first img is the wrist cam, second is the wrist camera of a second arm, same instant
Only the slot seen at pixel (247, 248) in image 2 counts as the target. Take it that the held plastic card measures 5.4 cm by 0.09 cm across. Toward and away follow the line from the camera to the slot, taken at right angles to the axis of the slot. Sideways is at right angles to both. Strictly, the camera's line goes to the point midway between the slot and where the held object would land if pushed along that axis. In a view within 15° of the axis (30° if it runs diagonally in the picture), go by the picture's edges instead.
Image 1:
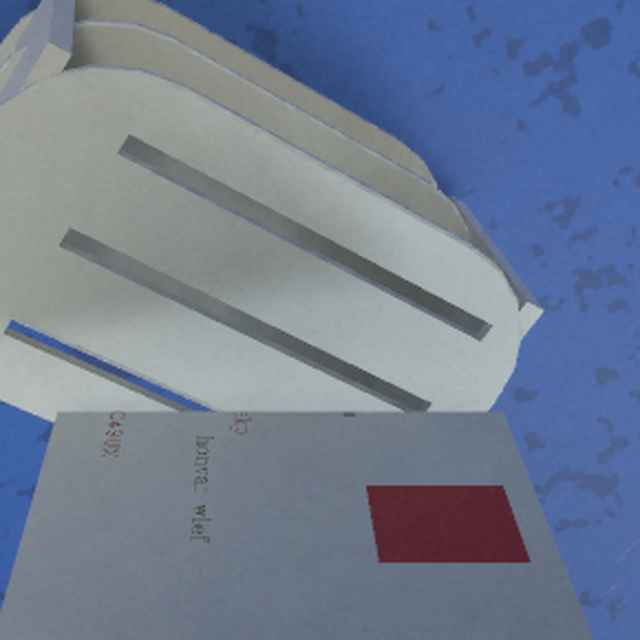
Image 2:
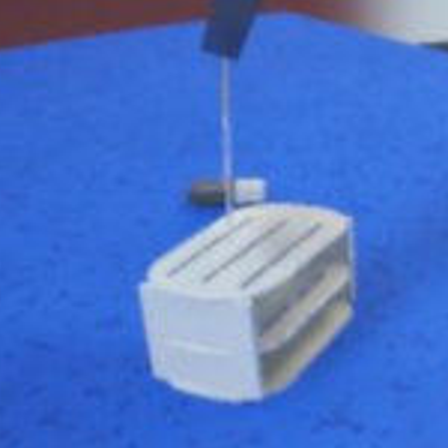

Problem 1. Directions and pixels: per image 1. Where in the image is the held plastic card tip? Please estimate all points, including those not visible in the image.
(280, 413)

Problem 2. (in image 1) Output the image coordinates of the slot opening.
(256, 329)

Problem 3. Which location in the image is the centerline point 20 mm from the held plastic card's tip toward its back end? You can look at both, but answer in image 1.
(286, 528)

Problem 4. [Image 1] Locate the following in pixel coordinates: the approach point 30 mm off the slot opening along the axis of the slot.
(298, 491)

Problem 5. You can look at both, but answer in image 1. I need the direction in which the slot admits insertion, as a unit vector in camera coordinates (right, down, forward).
[-0.13, -0.36, 0.92]

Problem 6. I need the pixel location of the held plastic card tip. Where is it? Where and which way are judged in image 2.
(229, 221)

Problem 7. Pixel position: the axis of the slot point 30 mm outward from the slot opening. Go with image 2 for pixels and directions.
(240, 161)

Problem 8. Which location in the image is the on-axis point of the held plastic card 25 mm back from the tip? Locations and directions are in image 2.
(227, 145)

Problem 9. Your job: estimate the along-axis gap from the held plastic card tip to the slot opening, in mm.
10.5

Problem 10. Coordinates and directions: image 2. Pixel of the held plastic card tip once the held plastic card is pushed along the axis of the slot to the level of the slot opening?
(232, 251)

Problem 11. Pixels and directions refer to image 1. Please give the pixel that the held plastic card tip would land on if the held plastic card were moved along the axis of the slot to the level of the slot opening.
(267, 362)

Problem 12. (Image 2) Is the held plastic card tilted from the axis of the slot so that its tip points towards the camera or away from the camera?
towards

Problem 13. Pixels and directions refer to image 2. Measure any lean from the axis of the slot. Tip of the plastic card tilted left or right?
Left

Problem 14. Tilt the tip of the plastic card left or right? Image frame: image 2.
Right

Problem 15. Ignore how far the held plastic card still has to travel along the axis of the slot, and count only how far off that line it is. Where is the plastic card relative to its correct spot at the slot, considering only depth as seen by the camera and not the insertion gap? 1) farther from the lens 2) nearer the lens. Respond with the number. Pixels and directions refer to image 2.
2

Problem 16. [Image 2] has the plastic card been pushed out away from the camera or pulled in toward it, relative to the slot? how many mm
pulled in toward the camera, 1.4 mm

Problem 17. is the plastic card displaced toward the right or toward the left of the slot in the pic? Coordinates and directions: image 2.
toward the left

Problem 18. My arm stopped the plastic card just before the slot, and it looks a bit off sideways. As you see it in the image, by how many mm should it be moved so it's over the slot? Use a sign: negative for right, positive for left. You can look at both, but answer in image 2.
-5.2 mm

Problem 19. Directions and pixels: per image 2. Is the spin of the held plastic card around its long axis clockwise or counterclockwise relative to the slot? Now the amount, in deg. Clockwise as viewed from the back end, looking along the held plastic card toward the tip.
32 degrees counterclockwise

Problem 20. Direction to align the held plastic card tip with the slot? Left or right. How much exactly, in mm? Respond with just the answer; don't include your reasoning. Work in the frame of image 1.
0.2 mm left
